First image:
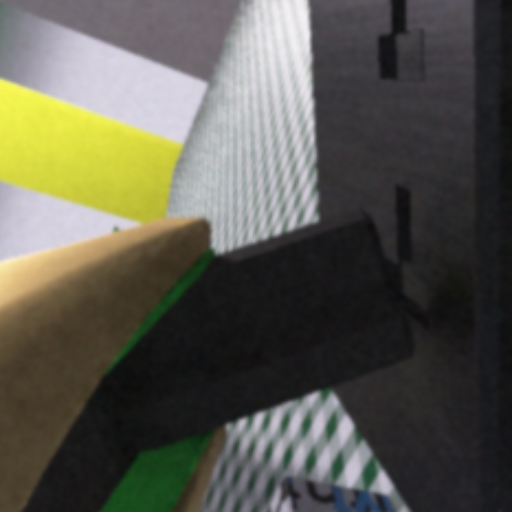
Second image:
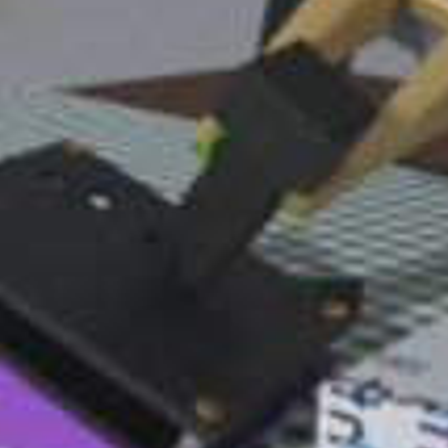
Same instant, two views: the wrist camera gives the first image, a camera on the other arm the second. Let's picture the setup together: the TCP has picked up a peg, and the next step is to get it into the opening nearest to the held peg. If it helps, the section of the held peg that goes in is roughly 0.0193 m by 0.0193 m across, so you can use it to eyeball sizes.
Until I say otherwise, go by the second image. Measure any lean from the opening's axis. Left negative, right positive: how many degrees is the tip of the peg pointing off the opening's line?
-11°

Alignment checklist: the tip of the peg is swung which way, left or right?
left

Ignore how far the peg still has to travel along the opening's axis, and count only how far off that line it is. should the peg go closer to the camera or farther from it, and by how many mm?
closer to the camera, 2.6 mm

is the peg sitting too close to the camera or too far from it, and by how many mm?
too far from the camera, 2.6 mm

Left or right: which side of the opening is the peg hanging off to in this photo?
right

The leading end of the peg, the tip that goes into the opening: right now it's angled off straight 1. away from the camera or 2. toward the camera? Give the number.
1

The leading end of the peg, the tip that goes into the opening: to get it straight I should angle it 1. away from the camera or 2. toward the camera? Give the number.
2

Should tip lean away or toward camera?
toward
